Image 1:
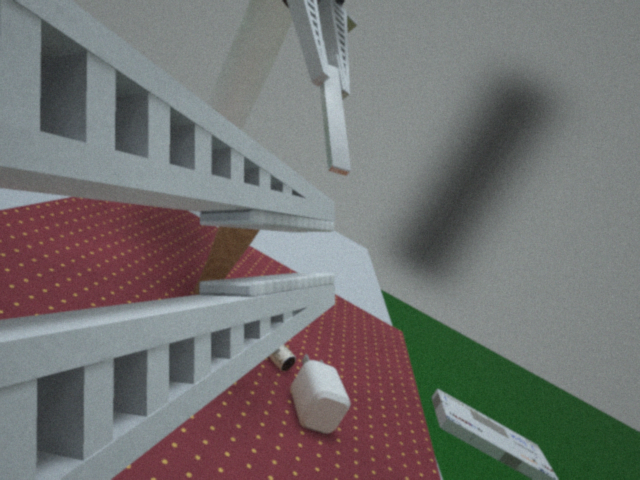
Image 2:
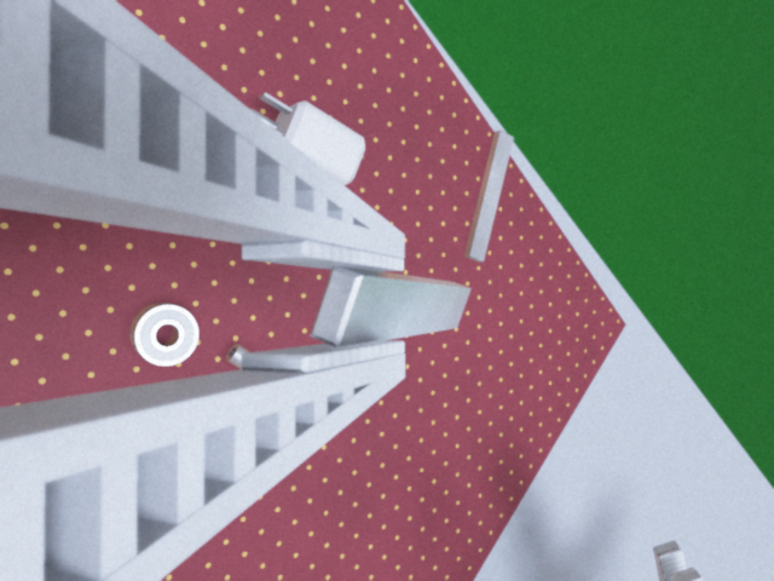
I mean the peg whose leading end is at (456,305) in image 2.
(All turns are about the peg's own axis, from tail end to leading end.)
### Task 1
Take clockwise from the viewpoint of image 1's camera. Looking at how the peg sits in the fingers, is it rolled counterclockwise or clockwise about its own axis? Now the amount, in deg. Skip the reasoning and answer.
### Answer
counterclockwise, 20°
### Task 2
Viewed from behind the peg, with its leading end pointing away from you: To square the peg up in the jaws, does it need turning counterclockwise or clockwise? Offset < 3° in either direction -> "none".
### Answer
counterclockwise
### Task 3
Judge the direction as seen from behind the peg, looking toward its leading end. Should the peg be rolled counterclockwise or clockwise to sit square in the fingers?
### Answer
counterclockwise
